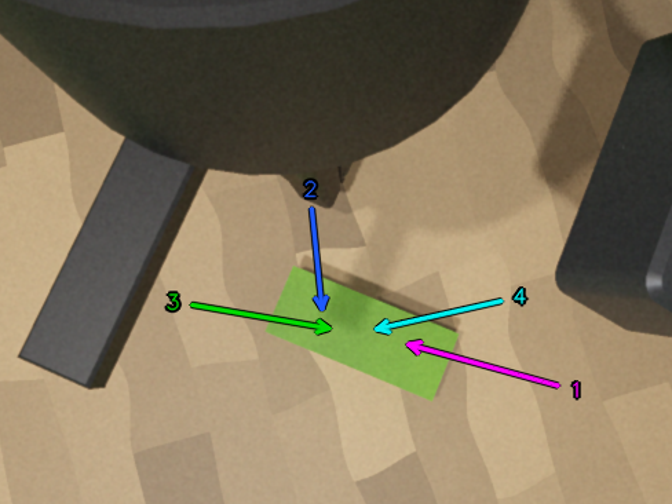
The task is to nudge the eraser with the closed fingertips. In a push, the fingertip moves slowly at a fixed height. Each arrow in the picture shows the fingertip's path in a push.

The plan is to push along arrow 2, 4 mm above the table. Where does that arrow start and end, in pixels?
From (311, 208) to (322, 308)

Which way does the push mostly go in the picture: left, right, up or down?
down

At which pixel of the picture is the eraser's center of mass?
(362, 333)

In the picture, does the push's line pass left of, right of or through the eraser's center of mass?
Left of it

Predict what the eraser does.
It slides, and turns counterclockwise by about 30° (seen from above).
